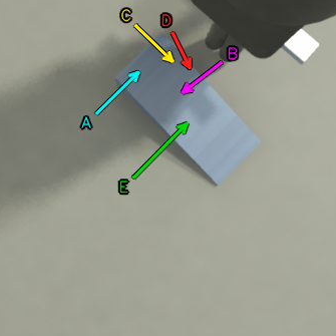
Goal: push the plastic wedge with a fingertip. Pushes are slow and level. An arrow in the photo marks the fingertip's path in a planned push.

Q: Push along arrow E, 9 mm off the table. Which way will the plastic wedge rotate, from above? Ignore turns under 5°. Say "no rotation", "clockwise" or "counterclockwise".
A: counterclockwise
